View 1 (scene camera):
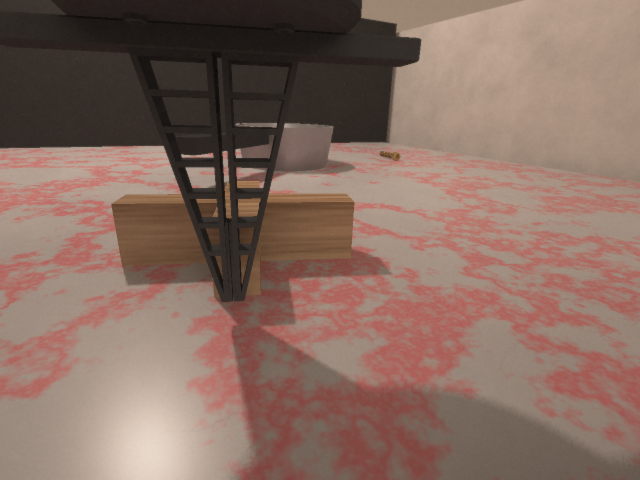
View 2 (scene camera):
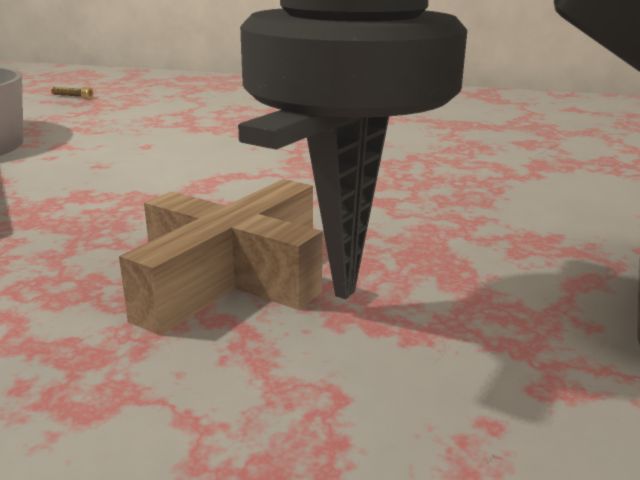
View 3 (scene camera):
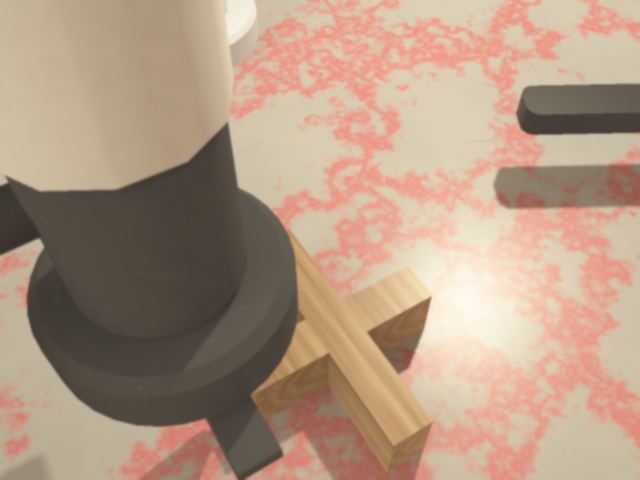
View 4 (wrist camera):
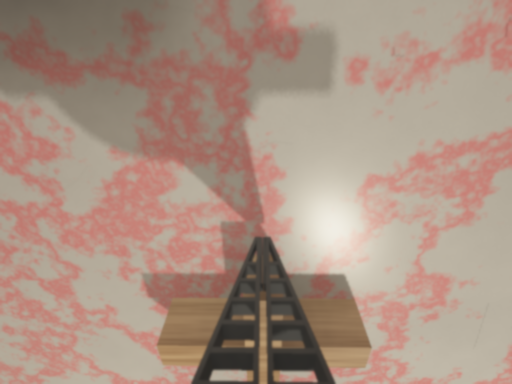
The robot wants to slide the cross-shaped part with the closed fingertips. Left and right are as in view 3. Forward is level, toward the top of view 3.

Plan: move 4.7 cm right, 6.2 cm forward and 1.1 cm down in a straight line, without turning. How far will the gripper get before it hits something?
About 1.5 cm
